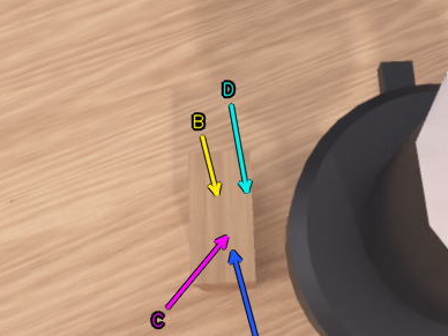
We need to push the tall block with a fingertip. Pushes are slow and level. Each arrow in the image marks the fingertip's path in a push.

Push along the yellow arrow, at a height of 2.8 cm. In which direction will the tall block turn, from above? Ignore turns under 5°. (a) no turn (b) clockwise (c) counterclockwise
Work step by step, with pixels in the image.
The push goes from [202, 137] to [216, 194].
In the image, it goes mostly down.
The center of mass is at [225, 227].
The push's line passes through the center of mass.
Pushing down, through the center of mass, slides it with almost no turn.
Answer: a
